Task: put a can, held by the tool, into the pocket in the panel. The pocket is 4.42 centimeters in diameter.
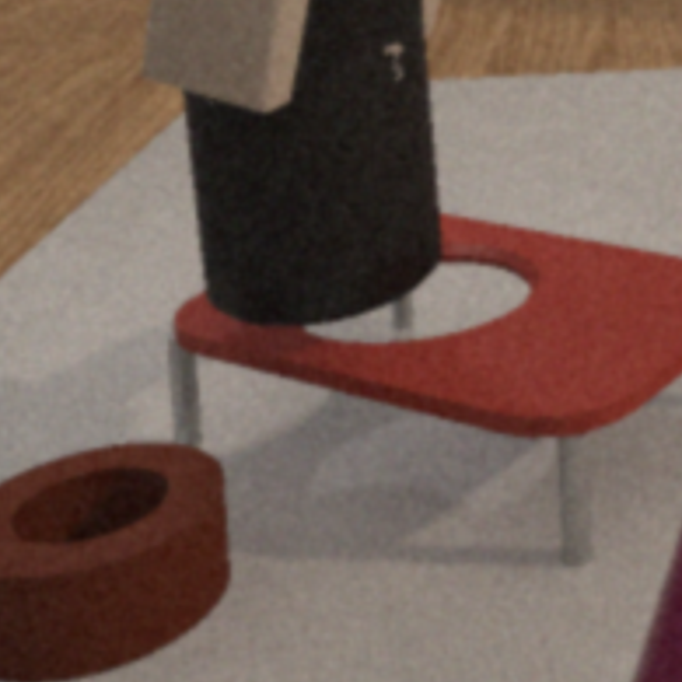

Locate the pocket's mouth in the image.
(416, 288)
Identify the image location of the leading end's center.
(328, 278)
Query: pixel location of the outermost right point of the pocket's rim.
(529, 273)
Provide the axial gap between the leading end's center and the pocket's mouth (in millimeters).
8.3 mm
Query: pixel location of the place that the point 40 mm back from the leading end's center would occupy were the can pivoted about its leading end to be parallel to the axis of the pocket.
(317, 72)
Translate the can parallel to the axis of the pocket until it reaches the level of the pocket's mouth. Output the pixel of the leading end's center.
(330, 320)
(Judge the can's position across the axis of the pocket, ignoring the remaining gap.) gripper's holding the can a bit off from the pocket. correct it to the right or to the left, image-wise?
to the right
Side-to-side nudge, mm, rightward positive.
16.1 mm
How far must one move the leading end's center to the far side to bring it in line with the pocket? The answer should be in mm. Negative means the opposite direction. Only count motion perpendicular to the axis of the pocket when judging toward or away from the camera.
9.8
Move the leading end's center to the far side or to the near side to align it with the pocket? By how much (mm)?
Far side, 9.8 mm
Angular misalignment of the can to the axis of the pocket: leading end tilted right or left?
Right
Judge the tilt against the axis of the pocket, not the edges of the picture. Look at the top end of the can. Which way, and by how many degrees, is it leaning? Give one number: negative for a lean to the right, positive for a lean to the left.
+2°
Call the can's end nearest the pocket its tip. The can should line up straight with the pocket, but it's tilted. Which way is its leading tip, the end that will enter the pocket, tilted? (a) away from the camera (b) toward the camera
a
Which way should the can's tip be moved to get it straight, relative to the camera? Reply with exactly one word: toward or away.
toward
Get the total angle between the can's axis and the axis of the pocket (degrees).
3 degrees
